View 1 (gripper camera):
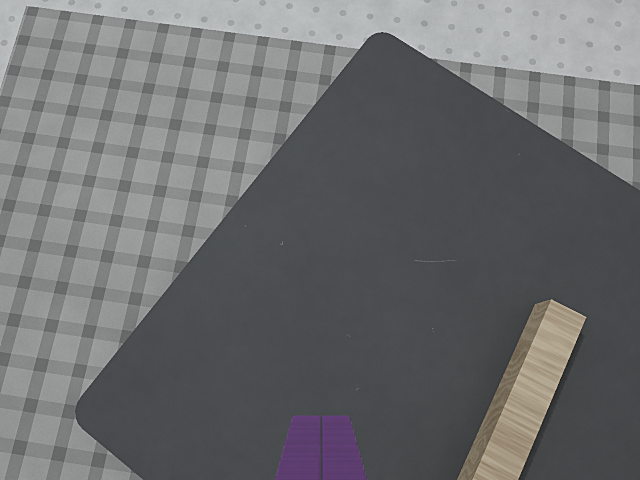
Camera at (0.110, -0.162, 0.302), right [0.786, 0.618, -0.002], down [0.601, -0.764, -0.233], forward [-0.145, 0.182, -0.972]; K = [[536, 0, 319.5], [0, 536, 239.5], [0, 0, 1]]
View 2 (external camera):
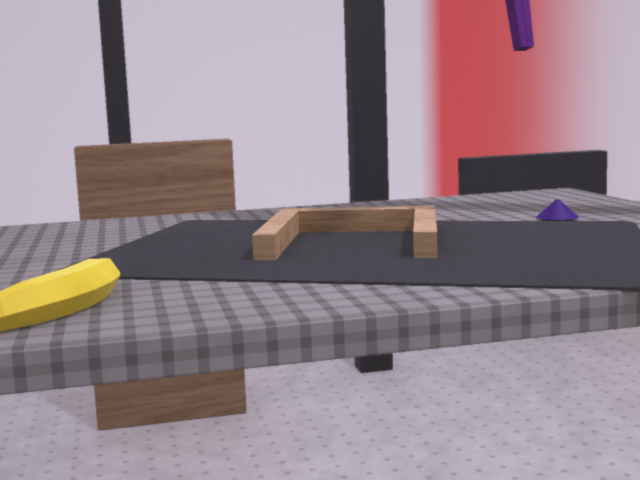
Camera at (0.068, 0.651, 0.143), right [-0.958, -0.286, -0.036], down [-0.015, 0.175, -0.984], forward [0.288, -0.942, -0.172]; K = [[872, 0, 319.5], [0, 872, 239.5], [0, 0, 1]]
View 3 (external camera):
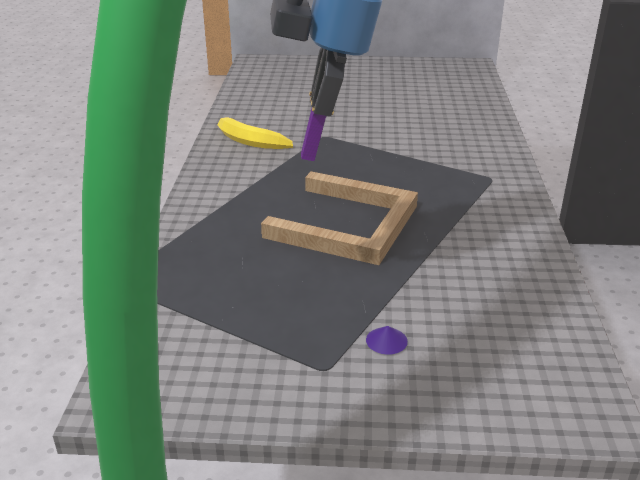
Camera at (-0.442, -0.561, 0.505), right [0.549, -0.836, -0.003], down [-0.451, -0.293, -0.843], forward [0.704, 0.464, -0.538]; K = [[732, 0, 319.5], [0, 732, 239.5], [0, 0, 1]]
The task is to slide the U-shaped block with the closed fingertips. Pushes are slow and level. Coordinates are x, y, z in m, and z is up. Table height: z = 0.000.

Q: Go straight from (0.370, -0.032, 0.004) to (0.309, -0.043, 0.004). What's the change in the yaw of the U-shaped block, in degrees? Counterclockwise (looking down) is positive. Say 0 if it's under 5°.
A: 13
